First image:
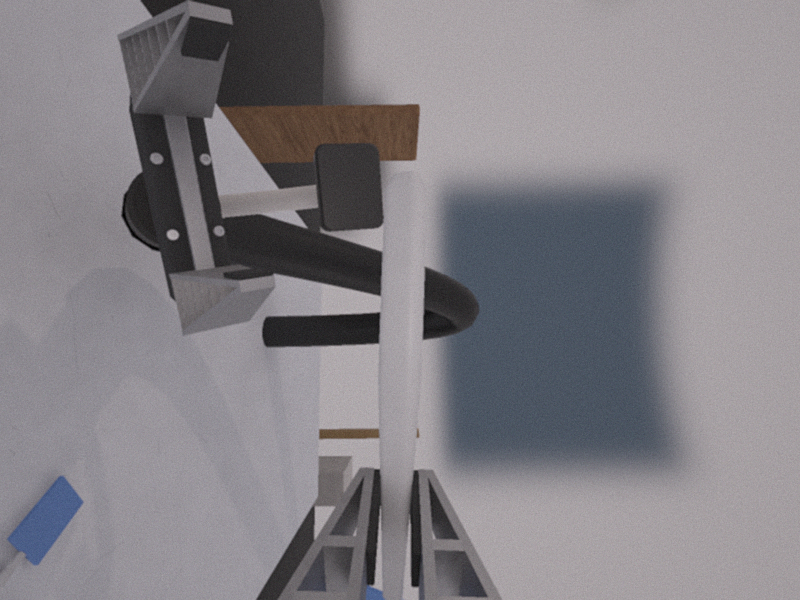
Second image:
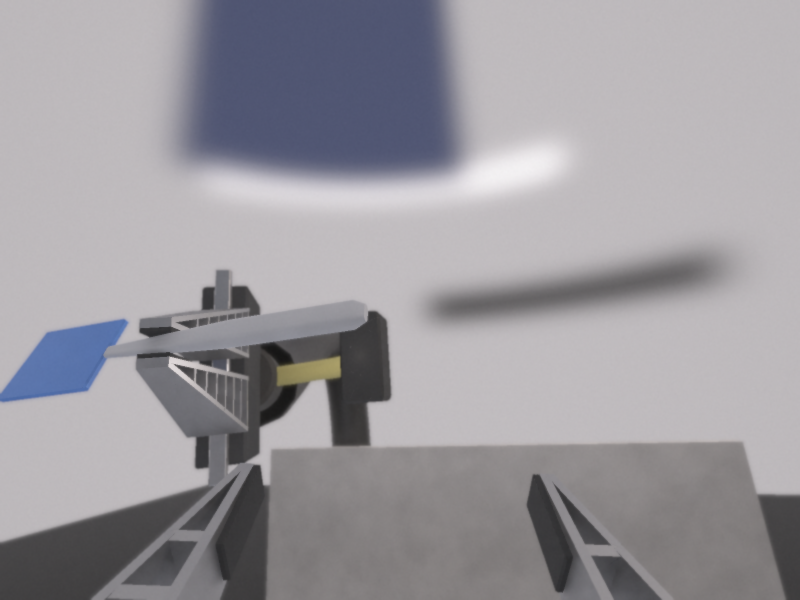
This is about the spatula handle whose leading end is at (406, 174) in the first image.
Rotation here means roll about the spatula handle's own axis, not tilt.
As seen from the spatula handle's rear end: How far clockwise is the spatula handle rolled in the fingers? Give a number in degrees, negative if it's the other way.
-26

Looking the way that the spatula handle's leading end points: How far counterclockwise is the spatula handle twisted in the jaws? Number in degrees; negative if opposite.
26
